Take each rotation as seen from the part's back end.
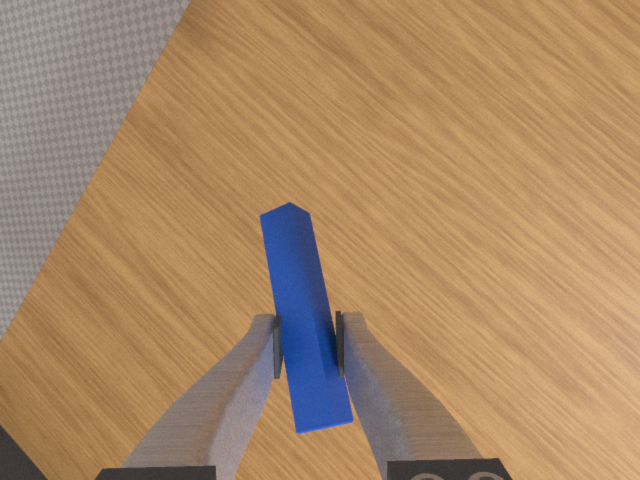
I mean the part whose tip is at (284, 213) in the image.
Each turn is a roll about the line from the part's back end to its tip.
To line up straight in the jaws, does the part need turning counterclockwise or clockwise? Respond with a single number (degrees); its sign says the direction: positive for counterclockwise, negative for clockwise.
-29

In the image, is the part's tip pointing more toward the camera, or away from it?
away
